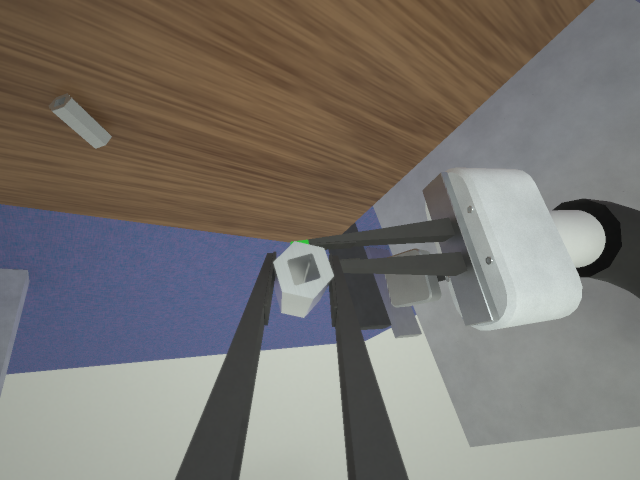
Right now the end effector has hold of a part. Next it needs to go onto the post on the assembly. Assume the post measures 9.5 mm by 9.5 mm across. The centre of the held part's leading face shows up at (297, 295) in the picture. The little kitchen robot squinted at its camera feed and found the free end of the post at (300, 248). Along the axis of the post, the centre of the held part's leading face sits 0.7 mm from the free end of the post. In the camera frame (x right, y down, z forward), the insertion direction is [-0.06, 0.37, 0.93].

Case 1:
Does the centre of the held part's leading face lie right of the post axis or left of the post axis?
left
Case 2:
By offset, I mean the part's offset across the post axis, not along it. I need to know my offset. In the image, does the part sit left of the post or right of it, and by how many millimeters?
Left of it, 1.6 mm
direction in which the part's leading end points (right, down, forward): [-0.12, 0.38, 0.92]
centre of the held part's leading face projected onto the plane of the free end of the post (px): (297, 296)
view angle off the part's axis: 12°
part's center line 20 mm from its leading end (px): (299, 286)
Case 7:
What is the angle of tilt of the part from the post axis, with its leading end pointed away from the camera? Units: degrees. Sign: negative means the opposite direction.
0
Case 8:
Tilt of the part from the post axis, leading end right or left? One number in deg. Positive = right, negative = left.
-3
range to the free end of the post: 16.5 cm
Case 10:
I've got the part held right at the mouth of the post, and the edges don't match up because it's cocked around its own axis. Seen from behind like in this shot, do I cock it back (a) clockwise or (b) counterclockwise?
a
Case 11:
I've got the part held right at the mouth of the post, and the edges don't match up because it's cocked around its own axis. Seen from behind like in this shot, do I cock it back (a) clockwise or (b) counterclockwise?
a
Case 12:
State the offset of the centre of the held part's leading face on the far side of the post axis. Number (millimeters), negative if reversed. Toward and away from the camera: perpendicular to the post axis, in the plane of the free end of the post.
-24.9
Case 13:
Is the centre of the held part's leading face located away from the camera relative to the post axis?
no
